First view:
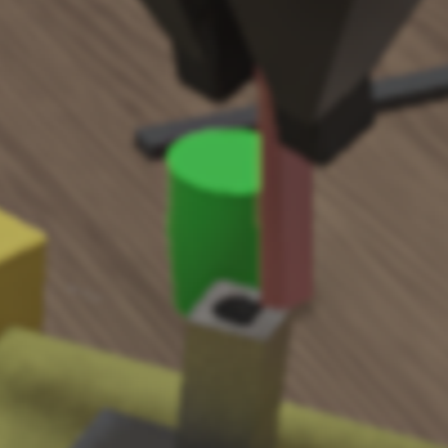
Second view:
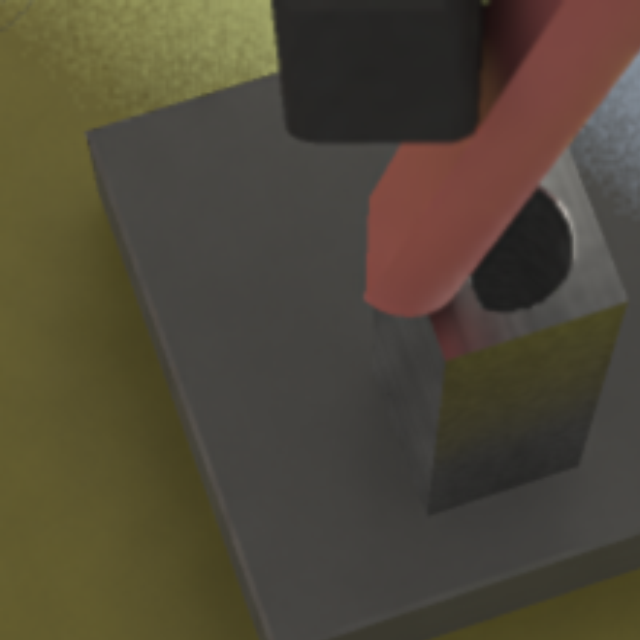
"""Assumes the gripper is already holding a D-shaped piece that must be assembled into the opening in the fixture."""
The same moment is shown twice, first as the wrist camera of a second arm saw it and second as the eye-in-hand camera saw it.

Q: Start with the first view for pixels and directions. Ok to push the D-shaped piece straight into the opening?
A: No. Swing the D-shaped piece's top 7.3 deg right and 9.9 deg to the near side, pivoting on its bottom. Twist it 21.4 deg counterclockwise, as seen from its top. Move the D-shaped piece 0.6 cm left and 0.2 cm to the far side. Then guide it straight in.
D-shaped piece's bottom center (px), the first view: (287, 301)
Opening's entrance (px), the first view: (241, 310)
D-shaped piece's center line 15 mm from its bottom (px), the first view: (286, 190)
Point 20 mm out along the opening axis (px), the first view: (256, 174)
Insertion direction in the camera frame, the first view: [0.00, 0.75, 0.66]
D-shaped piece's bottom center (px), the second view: (402, 254)
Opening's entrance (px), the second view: (503, 243)
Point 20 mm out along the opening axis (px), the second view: (531, 73)
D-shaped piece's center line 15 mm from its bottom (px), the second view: (472, 150)
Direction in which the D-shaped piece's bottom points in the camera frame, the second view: [-0.26, 0.11, 0.96]
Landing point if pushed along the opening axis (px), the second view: (401, 276)
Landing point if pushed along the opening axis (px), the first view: (284, 321)
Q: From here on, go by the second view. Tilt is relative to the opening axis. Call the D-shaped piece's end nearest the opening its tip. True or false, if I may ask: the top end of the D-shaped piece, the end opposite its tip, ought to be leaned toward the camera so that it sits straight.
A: False
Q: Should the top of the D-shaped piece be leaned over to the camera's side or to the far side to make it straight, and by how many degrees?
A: To the far side, 2.0 degrees.
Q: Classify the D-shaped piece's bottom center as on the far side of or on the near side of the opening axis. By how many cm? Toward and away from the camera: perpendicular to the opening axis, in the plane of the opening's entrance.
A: Near side, 0.3 cm
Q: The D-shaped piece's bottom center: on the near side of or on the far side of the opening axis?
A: Near side
